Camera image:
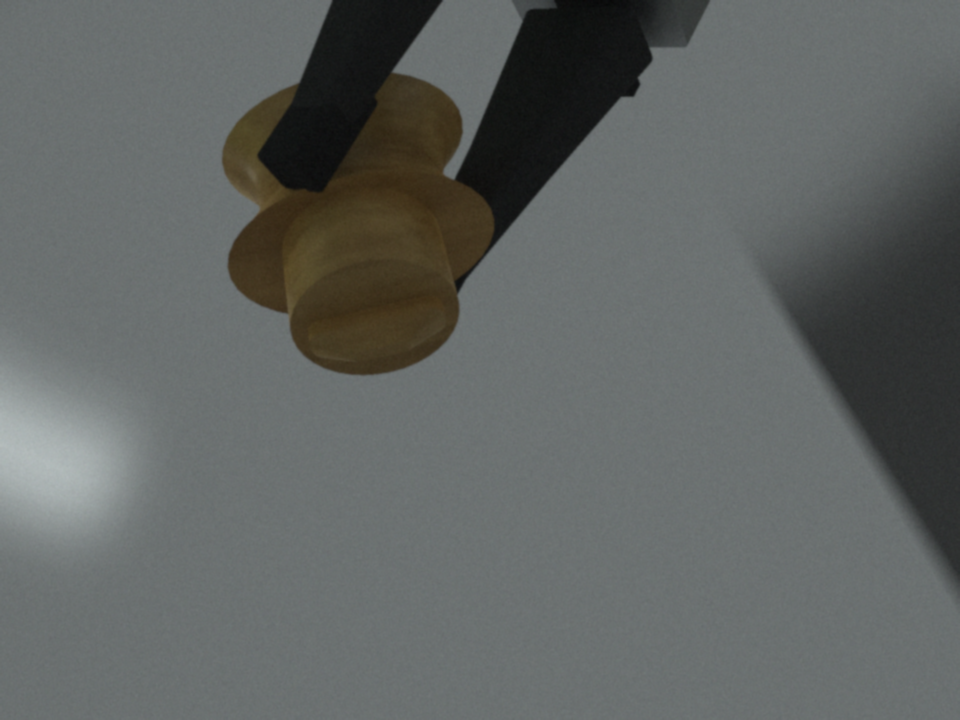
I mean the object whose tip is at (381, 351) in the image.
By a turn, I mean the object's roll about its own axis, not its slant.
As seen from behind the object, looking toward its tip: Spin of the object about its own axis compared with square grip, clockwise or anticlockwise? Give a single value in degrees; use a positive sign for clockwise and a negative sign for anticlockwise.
-20
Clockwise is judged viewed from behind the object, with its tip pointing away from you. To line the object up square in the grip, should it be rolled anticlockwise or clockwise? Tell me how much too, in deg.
20° clockwise
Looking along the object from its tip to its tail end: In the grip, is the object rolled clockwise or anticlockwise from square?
clockwise
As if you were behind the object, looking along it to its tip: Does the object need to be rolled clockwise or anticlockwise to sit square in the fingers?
clockwise
